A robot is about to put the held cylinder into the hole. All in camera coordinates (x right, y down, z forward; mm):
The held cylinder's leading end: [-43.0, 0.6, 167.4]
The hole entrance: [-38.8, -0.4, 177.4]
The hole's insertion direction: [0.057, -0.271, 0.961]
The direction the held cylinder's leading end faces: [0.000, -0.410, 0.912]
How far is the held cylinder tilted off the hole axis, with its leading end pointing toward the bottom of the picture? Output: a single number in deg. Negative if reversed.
-8.4
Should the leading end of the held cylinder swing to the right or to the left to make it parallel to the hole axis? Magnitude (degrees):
3.3° right
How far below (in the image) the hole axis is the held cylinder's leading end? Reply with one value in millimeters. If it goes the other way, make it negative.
-1.8
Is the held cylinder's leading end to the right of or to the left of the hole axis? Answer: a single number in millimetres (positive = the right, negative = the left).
-3.6
